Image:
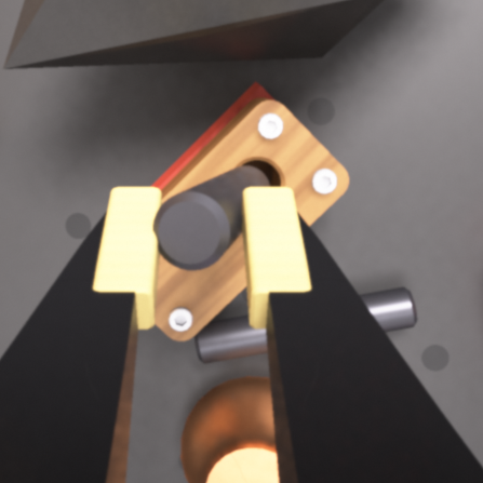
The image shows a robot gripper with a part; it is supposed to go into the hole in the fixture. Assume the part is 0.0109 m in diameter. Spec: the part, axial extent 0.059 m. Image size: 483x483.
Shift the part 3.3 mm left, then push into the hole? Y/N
No. That move goes the wrong way. Swing the part's back end 11° right and 3° down in the image, pivoting on its tip. Shift the part 3.3 mm right. Then guide it straight in.
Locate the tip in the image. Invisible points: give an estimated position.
(246, 190)
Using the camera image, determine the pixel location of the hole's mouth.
(257, 184)
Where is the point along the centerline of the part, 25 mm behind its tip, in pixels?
(228, 203)
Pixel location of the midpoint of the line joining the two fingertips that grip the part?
(202, 205)
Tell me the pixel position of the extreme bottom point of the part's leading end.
(245, 209)
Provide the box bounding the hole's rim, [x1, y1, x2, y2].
[232, 160, 281, 208]
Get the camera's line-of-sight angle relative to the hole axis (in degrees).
10
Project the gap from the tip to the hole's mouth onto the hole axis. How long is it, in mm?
Unclear from nearly end-on: probably 3 to 20 mm. A side view would settle it.
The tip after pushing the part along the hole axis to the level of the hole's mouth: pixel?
(243, 182)
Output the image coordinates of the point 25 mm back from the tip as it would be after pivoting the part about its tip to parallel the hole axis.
(254, 211)
